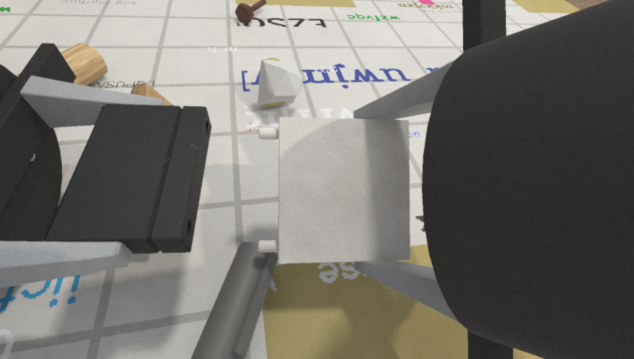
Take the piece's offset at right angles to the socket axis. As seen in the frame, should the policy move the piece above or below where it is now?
Above

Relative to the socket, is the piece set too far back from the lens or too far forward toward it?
Too far back from the lens, 7 mm.

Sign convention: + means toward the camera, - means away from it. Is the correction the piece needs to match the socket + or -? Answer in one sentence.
The correction is +.

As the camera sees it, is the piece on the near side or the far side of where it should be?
the far side
